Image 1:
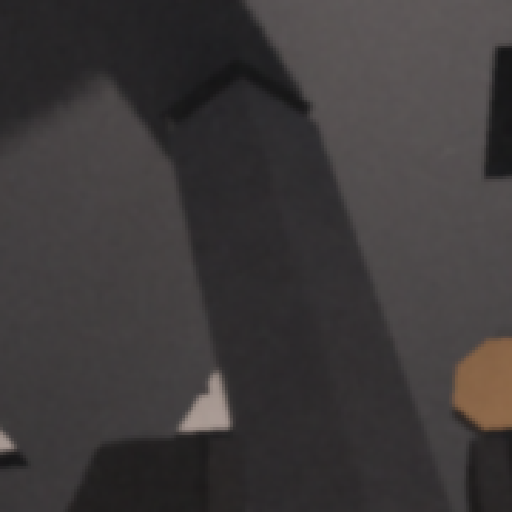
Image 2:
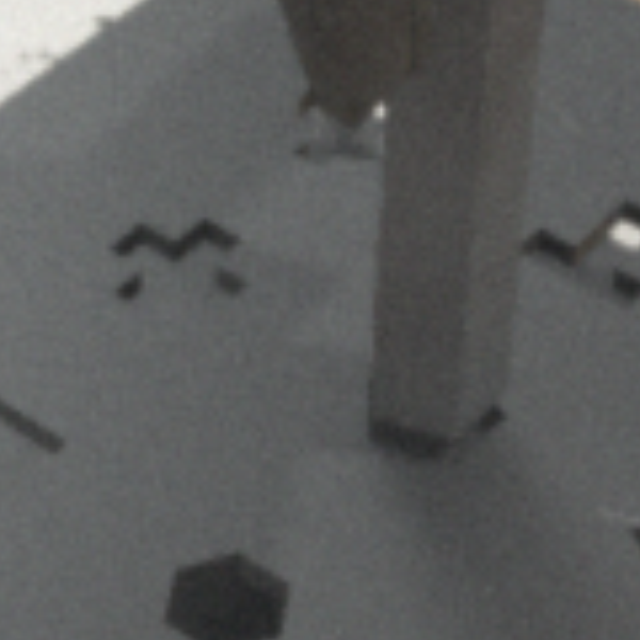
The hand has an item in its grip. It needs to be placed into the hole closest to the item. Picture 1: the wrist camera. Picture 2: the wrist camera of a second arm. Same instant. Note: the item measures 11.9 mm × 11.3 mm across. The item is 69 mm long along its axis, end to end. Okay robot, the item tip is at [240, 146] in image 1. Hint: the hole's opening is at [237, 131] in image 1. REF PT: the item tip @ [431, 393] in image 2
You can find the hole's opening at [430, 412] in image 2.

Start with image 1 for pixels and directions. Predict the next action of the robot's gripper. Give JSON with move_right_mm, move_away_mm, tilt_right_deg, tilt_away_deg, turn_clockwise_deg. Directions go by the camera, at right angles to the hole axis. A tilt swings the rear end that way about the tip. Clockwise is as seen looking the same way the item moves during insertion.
{"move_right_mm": 0.0, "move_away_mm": 0.0, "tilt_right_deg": 0, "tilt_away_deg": 0, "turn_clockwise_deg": 0}
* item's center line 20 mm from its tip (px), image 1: [279, 284]
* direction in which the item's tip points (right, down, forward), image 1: [-0.15, -0.66, 0.74]
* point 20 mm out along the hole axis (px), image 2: [442, 237]
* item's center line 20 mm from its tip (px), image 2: [443, 215]
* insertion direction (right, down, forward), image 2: [0.01, 0.75, 0.66]
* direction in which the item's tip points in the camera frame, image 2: [0.00, 0.75, 0.66]
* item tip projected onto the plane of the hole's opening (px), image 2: [429, 412]
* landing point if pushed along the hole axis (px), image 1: [236, 131]
